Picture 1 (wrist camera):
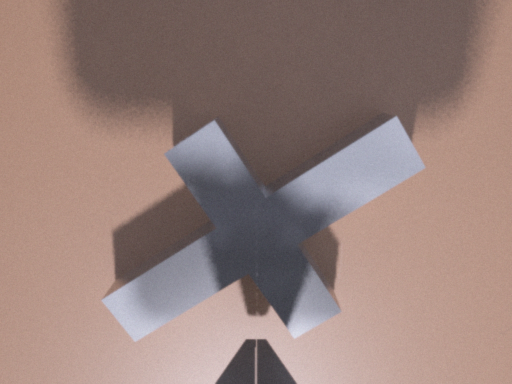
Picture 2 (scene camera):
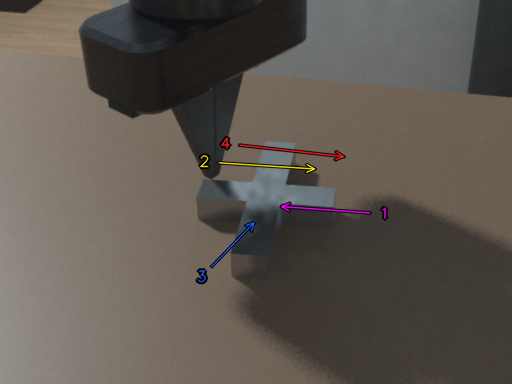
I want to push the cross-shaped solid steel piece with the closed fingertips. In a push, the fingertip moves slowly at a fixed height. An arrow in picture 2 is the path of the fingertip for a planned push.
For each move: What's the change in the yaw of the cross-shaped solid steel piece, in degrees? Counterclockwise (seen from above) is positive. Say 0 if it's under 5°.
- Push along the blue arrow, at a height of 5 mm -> 13
